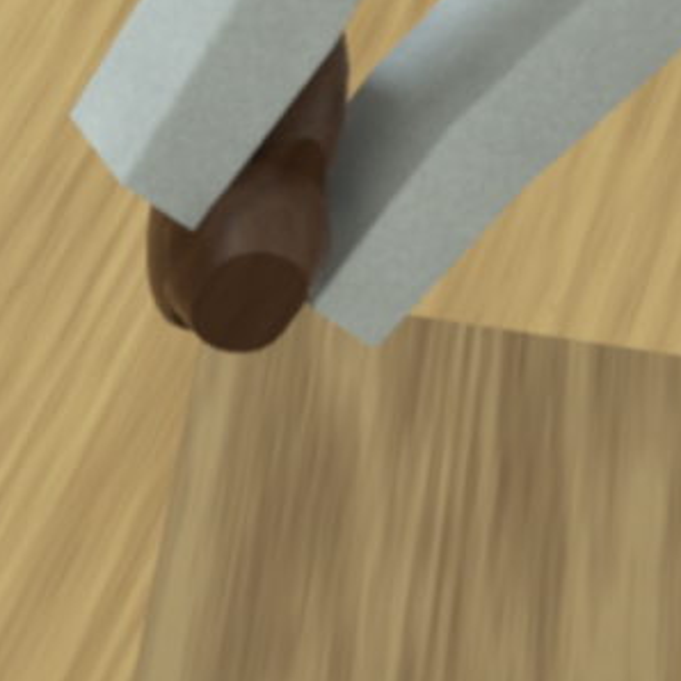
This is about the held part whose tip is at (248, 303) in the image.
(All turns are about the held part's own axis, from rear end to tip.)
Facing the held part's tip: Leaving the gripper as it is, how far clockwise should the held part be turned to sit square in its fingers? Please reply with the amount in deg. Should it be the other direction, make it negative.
14.5
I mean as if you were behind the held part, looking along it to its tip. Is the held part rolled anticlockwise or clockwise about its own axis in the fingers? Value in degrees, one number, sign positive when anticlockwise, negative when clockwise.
-14.5
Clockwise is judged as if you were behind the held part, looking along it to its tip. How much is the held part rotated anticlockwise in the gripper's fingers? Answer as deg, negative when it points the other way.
-14.5
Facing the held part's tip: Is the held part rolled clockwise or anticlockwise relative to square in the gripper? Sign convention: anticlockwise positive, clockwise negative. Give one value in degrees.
14.5
